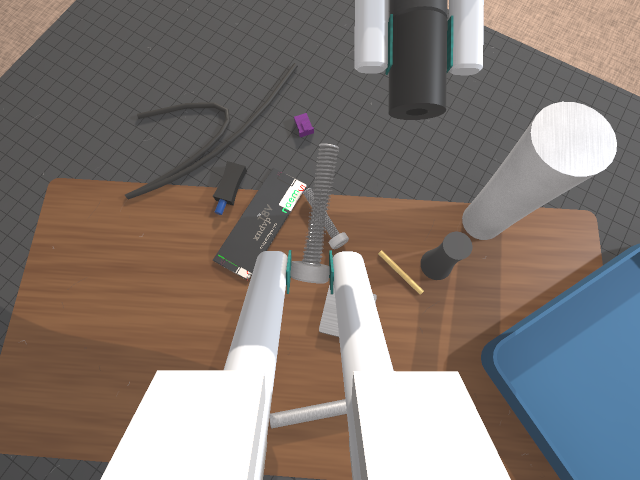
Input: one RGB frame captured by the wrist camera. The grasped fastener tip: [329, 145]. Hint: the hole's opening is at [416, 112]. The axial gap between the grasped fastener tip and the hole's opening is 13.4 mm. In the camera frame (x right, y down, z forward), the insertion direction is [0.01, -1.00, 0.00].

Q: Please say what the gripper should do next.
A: Tilt the grasped fastener's tail end 8.2° to the right, pivoting on its tip. Shift the grasped fastener 33.4 mm to the right and 4.4 mm away from the viewer. Then push it straight in.
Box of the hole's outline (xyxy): [405, 108, 428, 115]
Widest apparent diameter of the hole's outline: 23 px
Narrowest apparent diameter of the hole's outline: 7 px
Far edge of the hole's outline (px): [415, 115]
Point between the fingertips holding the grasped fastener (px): [310, 260]
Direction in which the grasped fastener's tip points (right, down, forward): [0.15, -0.99, -0.05]
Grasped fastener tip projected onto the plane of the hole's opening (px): [329, 110]
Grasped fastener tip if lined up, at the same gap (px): [416, 146]
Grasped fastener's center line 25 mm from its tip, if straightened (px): [328, 210]
